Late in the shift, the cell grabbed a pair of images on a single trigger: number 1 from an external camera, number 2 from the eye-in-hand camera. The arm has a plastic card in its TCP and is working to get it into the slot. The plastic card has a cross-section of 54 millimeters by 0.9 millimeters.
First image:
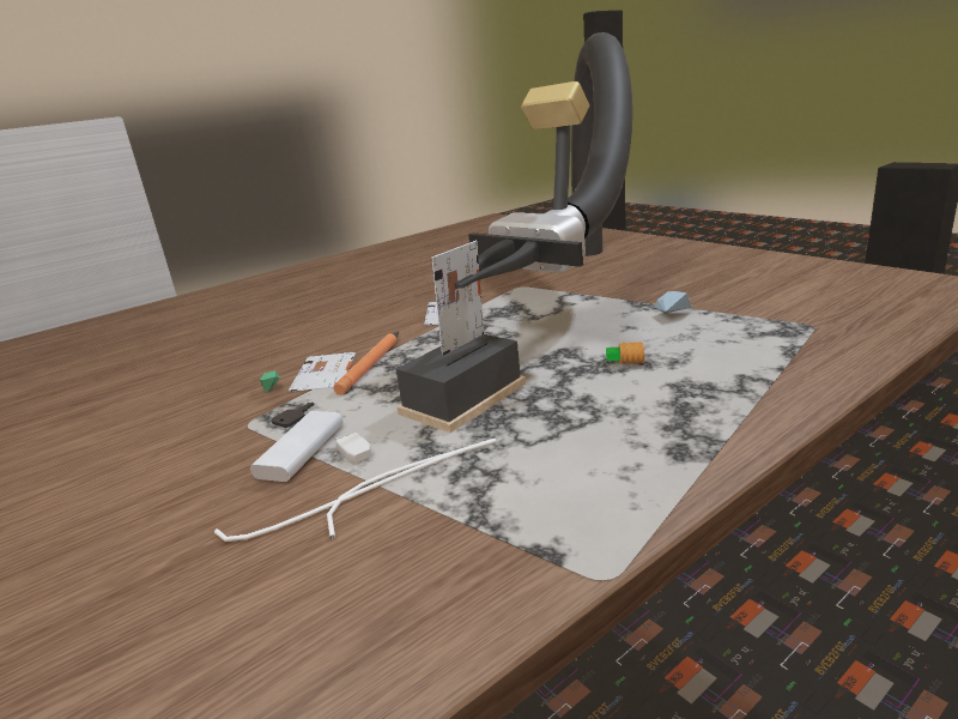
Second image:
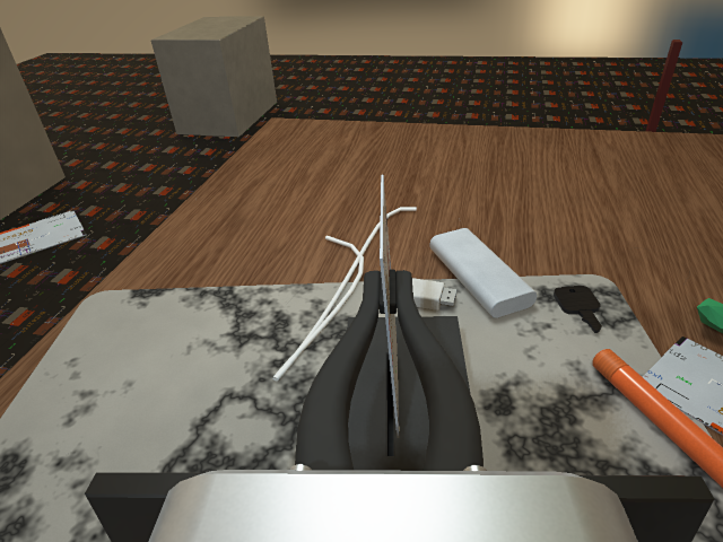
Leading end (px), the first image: [463, 344]

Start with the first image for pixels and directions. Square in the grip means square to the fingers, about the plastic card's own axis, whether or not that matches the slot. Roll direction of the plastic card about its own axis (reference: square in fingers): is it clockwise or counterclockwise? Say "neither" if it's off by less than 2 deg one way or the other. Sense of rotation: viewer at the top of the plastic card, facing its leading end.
neither
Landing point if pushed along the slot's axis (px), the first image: [464, 353]
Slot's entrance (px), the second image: [390, 399]
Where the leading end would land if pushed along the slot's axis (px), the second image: [397, 397]

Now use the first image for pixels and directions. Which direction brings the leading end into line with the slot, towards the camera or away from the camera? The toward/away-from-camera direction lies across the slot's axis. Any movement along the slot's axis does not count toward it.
Towards

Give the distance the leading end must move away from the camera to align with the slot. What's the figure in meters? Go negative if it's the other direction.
-0.0015

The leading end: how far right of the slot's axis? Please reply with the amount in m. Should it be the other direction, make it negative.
-0.0029

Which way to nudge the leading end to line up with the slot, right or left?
Right

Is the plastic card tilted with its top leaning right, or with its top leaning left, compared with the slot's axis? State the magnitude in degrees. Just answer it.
Right, 2 deg
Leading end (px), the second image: [397, 384]
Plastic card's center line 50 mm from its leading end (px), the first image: [458, 290]
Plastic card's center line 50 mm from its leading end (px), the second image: [389, 294]
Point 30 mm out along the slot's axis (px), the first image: [464, 321]
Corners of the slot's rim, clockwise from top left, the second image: [387, 353], [392, 353], [393, 455], [387, 455]

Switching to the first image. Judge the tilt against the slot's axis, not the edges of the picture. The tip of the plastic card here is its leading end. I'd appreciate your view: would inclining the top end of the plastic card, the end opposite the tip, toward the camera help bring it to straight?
No

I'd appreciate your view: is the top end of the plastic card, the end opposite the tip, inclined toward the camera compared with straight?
Yes
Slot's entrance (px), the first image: [468, 353]
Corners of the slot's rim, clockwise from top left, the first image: [445, 365], [487, 342], [489, 342], [447, 365]
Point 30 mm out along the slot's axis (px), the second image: [388, 350]
